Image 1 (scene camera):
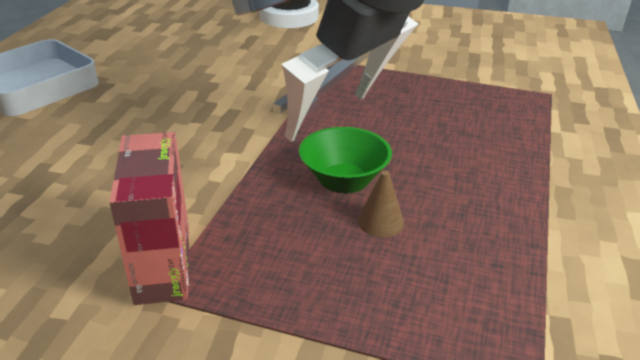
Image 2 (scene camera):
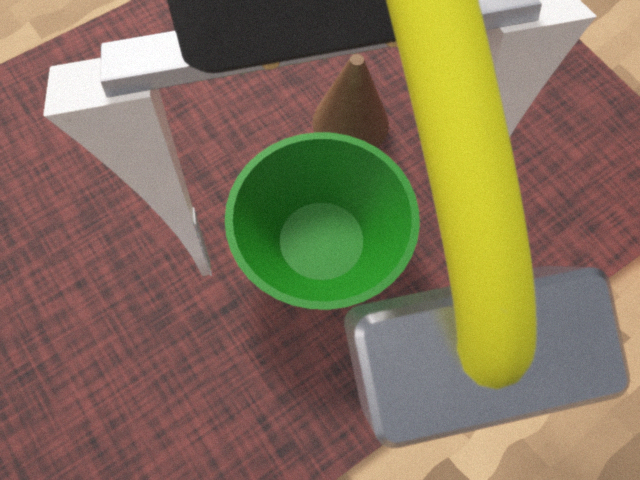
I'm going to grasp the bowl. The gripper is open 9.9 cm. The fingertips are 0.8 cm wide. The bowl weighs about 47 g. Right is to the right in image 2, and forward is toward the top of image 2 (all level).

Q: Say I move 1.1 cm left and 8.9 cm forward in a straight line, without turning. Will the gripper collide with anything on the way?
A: No
